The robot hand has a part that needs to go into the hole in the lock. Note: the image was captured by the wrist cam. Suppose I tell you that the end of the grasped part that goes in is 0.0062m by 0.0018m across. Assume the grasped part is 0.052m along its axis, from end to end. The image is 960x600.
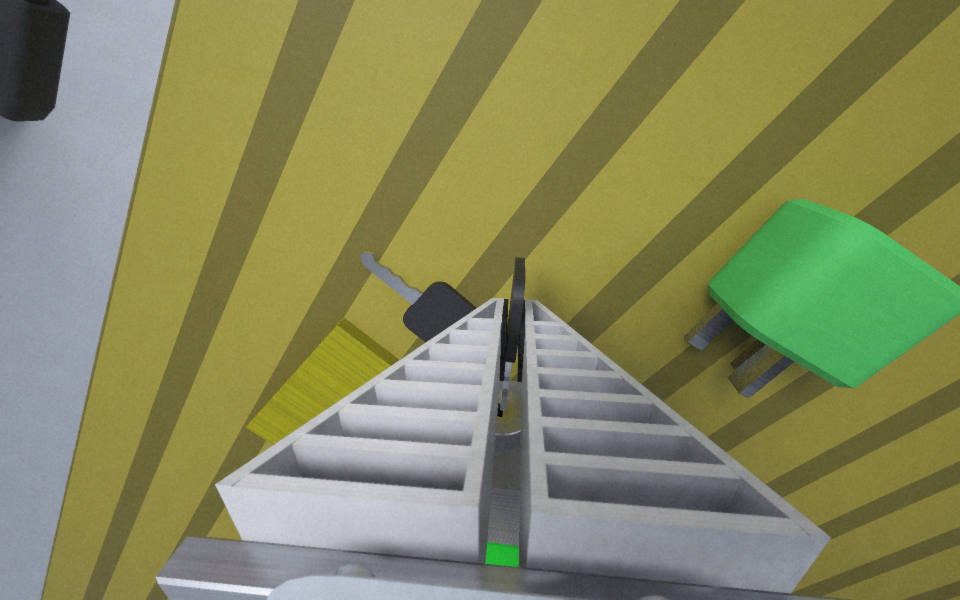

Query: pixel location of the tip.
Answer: (502, 408)
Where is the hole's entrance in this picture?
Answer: (499, 410)
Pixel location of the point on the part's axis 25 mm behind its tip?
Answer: (510, 348)
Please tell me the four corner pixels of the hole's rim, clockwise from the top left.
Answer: (497, 403), (503, 403), (502, 417), (495, 416)
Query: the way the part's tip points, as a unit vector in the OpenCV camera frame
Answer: [-0.07, 0.88, 0.48]
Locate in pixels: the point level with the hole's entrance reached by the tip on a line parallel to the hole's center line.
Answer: (501, 418)
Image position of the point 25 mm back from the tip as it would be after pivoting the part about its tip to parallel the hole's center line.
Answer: (510, 348)
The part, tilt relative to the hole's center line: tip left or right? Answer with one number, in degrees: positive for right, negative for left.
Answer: 0
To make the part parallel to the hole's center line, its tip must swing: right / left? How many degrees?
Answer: 0°
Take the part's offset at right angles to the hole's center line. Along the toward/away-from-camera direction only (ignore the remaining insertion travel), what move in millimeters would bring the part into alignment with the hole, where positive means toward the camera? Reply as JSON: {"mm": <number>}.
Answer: {"mm": -3.8}
